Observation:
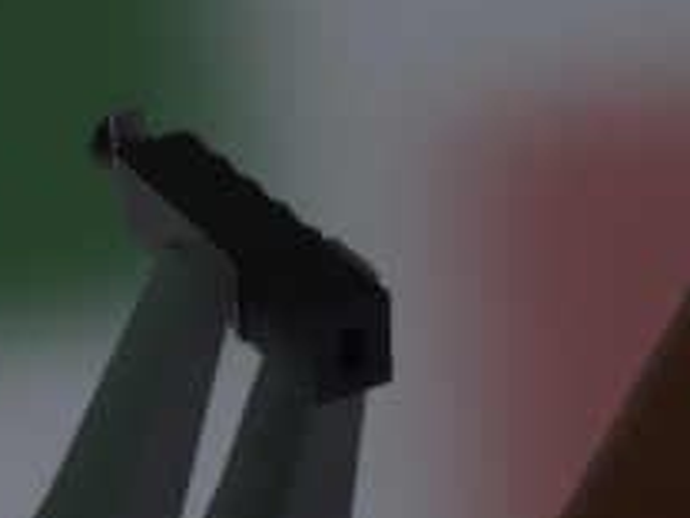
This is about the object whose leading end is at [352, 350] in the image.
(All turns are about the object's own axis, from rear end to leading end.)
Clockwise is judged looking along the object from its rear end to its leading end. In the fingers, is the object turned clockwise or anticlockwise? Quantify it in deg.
20 degrees clockwise
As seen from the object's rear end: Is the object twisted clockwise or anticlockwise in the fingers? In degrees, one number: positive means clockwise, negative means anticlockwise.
+20
